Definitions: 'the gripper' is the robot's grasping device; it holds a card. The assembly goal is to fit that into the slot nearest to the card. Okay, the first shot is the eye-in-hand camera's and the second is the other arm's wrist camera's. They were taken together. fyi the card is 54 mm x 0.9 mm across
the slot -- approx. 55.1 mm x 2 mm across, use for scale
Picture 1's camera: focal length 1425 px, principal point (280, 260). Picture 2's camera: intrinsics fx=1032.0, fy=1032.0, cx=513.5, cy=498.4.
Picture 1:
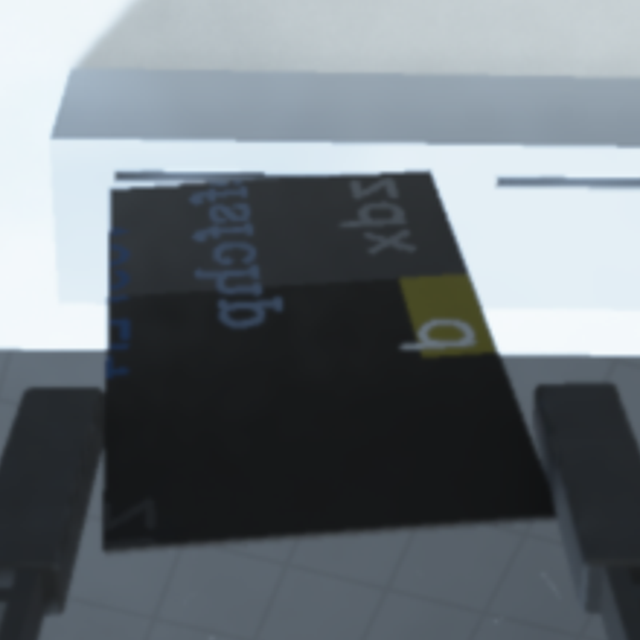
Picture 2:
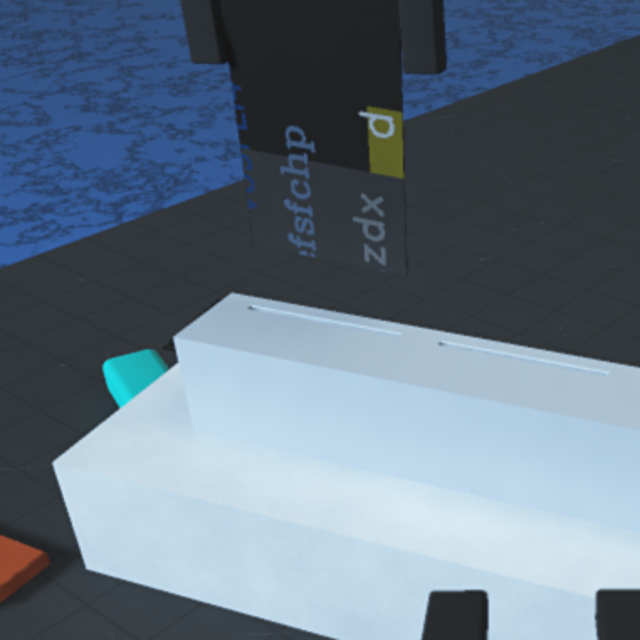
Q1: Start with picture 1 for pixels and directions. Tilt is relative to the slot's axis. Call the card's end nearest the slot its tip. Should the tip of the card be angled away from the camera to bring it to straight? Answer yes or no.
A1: yes
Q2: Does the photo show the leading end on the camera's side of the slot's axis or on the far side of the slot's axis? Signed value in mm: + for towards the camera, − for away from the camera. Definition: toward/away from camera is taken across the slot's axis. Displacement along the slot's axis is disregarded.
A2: +8.0
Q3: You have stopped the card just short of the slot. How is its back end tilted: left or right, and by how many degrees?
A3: Right, 3.6°
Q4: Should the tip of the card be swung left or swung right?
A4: It should be swung right.
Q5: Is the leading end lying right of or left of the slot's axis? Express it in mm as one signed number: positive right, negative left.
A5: +0.6
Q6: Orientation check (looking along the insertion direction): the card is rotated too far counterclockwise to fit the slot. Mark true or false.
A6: True
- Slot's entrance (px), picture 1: (267, 178)
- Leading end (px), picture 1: (271, 180)
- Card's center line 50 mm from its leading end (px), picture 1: (302, 355)
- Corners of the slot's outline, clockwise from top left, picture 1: (117, 171), (417, 175), (416, 185), (117, 181)
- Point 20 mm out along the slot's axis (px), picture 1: (269, 228)
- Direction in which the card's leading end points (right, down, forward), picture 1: [-0.09, -0.53, 0.84]
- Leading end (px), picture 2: (329, 259)
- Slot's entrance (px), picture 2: (322, 320)
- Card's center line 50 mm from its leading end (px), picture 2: (316, 106)
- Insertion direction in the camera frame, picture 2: [-0.01, 0.80, 0.60]
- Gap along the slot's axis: 18.0 mm
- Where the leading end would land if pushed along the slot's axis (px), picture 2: (334, 310)
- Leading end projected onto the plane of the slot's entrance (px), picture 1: (269, 137)
